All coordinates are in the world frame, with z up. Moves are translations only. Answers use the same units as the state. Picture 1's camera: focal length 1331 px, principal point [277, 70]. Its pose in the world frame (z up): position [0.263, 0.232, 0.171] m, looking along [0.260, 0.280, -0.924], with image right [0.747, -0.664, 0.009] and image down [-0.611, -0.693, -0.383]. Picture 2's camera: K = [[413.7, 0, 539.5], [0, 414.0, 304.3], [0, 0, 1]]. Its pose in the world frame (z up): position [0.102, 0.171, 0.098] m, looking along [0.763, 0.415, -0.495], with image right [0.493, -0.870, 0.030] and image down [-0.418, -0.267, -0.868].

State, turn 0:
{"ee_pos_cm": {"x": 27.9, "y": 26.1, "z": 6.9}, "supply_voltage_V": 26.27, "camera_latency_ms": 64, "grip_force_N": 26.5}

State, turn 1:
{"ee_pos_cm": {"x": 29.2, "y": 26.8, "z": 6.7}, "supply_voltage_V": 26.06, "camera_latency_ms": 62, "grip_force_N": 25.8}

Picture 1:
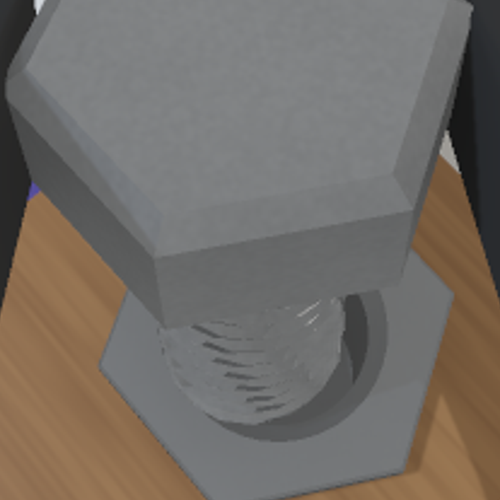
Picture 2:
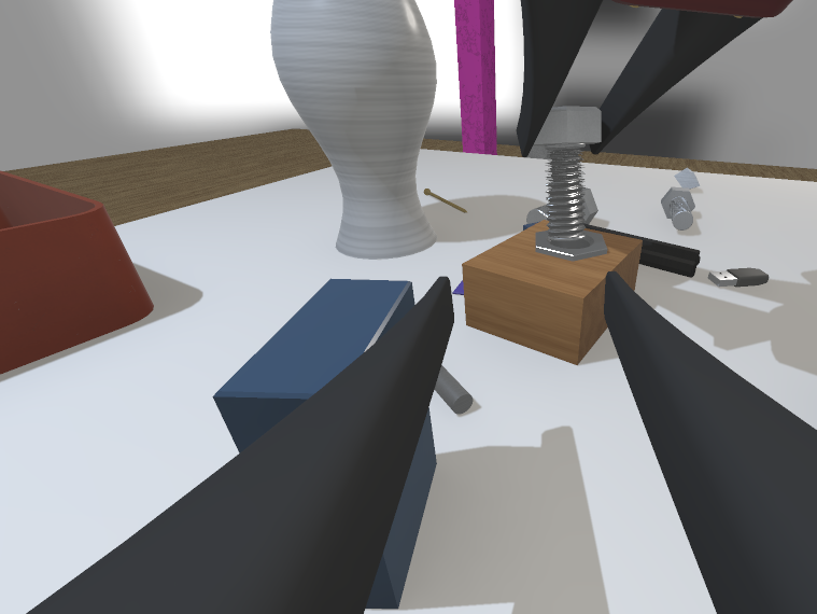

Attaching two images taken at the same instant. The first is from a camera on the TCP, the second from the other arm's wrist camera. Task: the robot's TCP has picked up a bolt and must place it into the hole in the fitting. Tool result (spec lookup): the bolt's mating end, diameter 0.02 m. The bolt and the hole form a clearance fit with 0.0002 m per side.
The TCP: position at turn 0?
{"x": 27.9, "y": 26.1, "z": 6.9}
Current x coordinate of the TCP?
29.2
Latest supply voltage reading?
26.06 V
